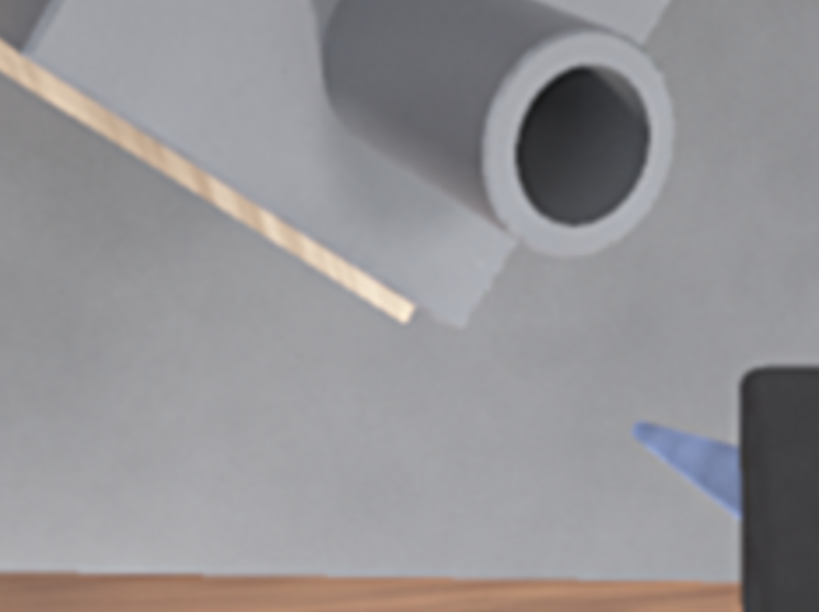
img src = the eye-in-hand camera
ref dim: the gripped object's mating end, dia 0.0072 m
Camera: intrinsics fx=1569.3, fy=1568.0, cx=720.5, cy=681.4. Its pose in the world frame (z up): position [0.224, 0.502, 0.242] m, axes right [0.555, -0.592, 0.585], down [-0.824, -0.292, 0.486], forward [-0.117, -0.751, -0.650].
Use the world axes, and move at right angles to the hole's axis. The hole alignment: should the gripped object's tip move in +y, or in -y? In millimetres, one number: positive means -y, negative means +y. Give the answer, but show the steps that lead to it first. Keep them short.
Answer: Move down in the image ≈ -17.1 mm, along [-1.00, -0.09, 0.00]
Move away from the camera ≈ 1.0 mm, along [0.09, -1.00, 0.00]
y: -17.1 × -0.09 + 1.0 × -1.0 = 0.5 mm
Answer: -0.5
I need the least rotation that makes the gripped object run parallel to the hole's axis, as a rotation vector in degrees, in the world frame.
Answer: [5, -5, 0]
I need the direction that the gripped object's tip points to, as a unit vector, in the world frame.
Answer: [-0.09, -0.08, -0.99]
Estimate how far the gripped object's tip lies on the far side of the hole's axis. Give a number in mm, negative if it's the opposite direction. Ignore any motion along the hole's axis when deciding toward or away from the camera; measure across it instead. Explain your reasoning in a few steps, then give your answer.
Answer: Tip at (640, 430), hole at (584, 147)
Gap along the axis ≈ 25.1 mm
Pushed straight in, it lands at (480, 320)
Its miss has a component of 9.7 px towards the camera
Scale that way ≈ 9.81 px/mm
Offset = 9.7 / 9.81 = 1.0 mm
Answer: -1.0
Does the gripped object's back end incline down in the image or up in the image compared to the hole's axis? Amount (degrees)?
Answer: Up, 5°
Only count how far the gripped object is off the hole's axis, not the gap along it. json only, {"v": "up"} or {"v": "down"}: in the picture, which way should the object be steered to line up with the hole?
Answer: {"v": "up"}
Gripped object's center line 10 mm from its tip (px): (715, 467)
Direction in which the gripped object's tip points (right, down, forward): [-0.58, -0.39, 0.72]
